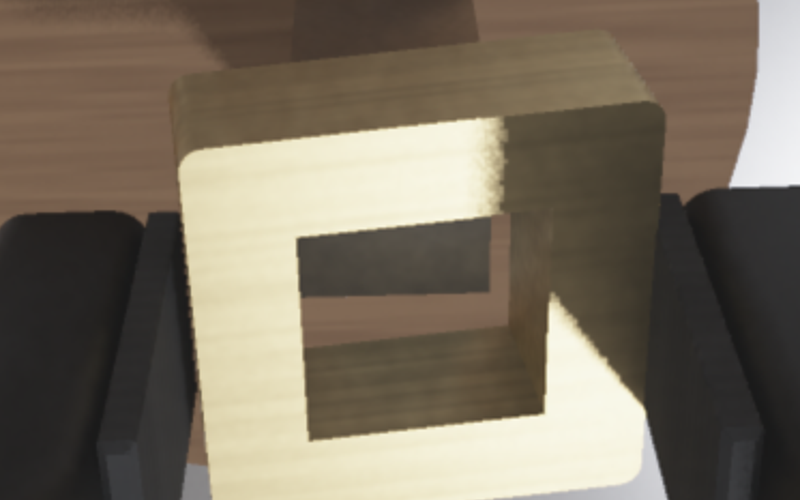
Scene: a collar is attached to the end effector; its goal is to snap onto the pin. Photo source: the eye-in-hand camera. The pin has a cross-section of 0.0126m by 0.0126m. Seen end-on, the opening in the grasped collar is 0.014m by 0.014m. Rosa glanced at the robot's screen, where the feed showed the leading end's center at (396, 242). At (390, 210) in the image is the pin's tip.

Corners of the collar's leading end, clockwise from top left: (165, 74), (616, 24), (596, 389), (203, 434)
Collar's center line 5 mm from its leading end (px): (411, 286)
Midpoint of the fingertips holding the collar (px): (411, 293)
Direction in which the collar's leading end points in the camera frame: [-0.08, -0.54, 0.84]
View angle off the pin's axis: 28°
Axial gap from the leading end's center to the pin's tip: 4 mm
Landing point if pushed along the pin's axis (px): (394, 210)
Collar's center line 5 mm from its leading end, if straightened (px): (398, 284)
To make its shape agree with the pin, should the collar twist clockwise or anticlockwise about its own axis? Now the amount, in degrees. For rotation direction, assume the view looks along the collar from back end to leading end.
0°
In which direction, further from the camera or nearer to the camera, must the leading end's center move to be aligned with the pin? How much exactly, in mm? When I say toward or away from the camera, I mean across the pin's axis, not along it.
0 mm
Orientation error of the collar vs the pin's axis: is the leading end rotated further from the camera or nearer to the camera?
Nearer
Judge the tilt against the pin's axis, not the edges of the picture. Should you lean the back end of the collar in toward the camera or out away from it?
toward
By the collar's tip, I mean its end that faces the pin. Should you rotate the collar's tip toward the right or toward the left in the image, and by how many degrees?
Toward the right, 9°
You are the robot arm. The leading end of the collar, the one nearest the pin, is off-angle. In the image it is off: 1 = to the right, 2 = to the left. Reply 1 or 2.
2
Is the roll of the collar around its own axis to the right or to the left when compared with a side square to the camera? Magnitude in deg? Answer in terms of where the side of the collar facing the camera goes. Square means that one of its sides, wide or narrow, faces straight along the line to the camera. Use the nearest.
15° right
